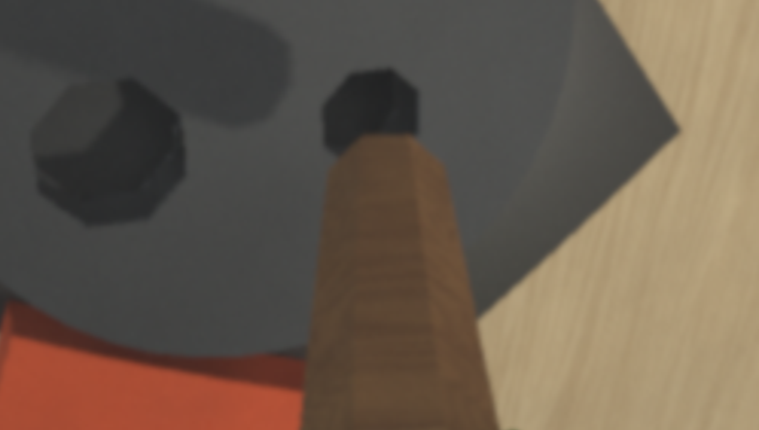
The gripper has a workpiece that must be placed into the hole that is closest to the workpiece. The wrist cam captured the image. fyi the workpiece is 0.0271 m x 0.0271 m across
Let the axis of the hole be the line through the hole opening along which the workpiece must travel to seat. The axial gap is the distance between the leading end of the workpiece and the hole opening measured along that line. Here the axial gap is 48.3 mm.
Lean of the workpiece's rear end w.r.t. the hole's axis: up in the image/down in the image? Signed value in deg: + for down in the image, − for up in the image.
-4
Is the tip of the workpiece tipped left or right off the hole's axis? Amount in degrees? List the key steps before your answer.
Tip at (387,188)
50 mm back along its center line: (391,282)
If it were straight, that would be at (478,287)
The difference has a component of 82.9 px left
At about 4.95 px/mm, that's 82.9 / 4.95 = 16.7 mm
Its rear end leans asin(16.7 / 50) = 20° that way, so its tip points right
So: right, 20°
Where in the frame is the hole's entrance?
(372,119)
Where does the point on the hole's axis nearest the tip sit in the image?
(440,185)
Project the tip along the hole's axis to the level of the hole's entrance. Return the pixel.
(325,120)
